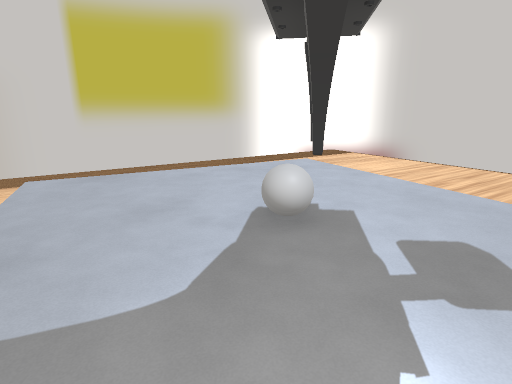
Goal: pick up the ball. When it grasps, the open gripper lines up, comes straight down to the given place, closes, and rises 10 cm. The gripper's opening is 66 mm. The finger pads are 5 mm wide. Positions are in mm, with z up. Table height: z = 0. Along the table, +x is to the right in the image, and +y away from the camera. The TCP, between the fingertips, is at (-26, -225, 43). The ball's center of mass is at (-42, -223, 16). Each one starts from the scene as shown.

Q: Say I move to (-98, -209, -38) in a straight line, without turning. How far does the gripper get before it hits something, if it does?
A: About 58 mm

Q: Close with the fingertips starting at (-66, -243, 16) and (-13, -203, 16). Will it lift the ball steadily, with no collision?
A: Yes

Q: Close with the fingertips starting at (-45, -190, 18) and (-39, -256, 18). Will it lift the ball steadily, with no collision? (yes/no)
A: yes

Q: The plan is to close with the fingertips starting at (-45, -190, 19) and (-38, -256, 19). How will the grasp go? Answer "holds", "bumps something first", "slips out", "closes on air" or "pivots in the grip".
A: holds
